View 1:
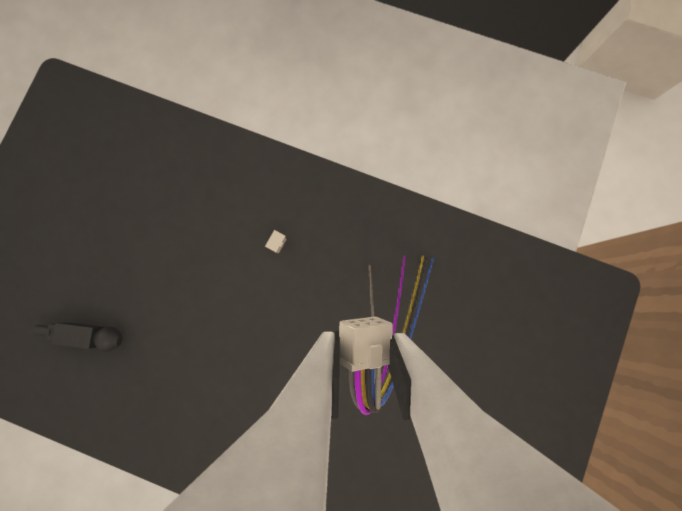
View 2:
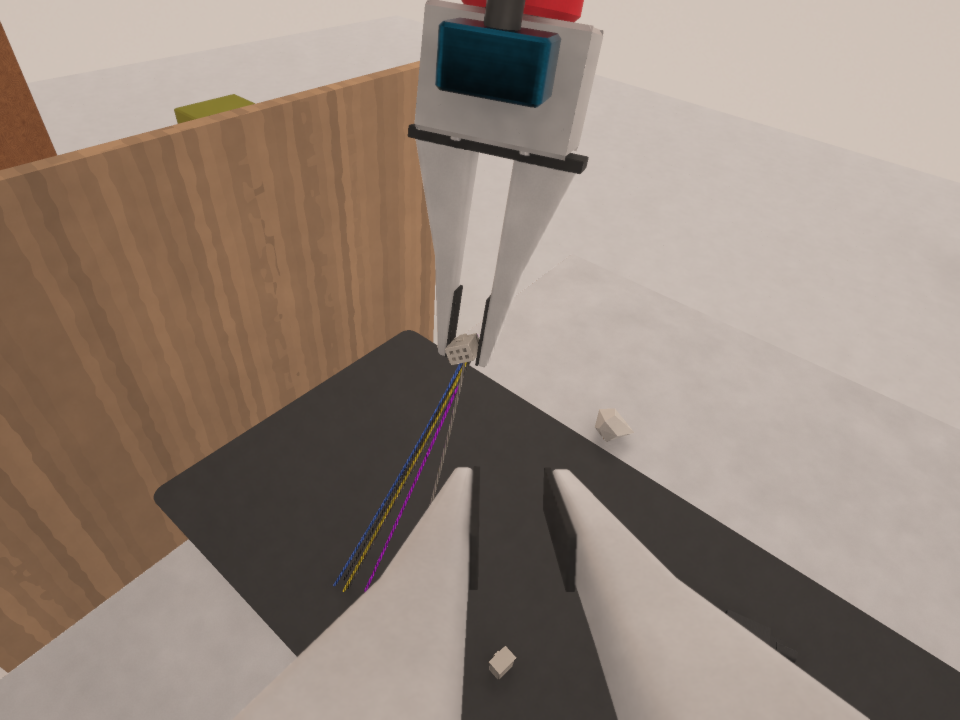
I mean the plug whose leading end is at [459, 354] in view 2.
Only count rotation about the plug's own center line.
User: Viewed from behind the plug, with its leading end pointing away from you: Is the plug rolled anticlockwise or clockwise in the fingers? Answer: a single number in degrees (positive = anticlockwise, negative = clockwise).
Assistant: -29
